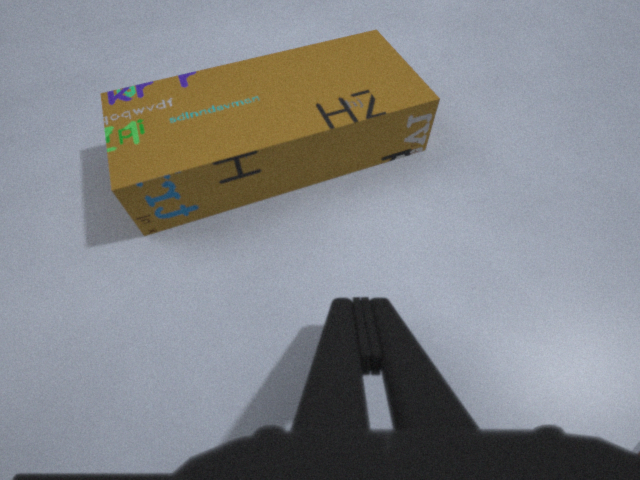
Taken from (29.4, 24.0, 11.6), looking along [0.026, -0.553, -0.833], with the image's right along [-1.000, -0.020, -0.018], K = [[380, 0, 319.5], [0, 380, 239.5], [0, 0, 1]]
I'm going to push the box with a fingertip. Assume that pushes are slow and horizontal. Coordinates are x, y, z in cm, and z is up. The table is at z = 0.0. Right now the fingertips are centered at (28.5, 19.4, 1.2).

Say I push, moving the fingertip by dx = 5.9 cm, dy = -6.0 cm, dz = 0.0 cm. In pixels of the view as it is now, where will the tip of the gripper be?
(201, 159)

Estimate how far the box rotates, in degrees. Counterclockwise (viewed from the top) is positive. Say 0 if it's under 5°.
-19

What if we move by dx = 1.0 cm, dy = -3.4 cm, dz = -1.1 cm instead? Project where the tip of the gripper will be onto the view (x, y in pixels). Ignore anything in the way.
(328, 232)
